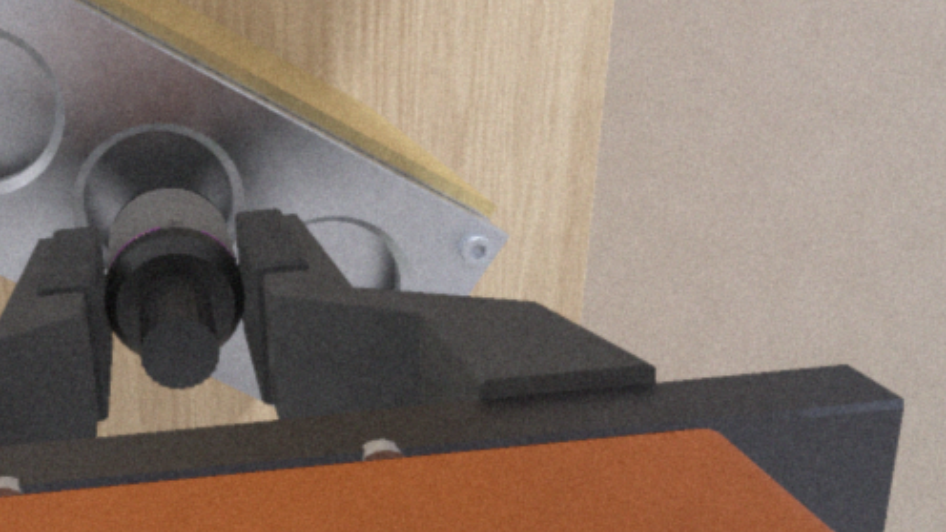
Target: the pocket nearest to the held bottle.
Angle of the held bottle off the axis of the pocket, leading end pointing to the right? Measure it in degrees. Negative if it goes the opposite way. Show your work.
Leading end at (168, 236)
30 mm back along its center line: (177, 323)
If it were straight, that would be at (175, 323)
The difference has a component of 1.7 px to the right
At about 6.61 px/mm, that's 1.7 / 6.61 = 0.3 mm
Its back end leans asin(0.3 / 30) = 1° that way, so its leading end points to the left
Answer: -1
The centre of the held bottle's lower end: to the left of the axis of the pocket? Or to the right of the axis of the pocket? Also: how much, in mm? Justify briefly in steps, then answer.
Leading end at (168, 236), pocket at (158, 206)
Gap along the axis ≈ 4.0 mm
Pushed straight in, it lands at (167, 227)
Its miss has a component of 8.0 px to the right
Scale that way ≈ 5.01 px/mm
Offset = 8.0 / 5.01 = 1.6 mm
Answer: 1.6 mm right
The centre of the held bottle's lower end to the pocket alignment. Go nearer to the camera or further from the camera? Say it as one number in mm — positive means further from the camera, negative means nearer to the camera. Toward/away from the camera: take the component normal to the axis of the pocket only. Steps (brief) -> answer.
Leading end at (168, 236), pocket at (158, 206)
Gap along the axis ≈ 4.0 mm
Pushed straight in, it lands at (167, 227)
Its miss has a component of 21.3 px further from the camera
Scale that way ≈ 4.67 px/mm
Offset = 21.3 / 4.67 = 4.6 mm
Answer: -4.6
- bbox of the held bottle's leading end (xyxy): [120, 191, 216, 280]
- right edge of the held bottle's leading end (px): (216, 233)
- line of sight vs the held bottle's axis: 25°
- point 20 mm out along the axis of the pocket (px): (160, 253)
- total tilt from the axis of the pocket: 0°
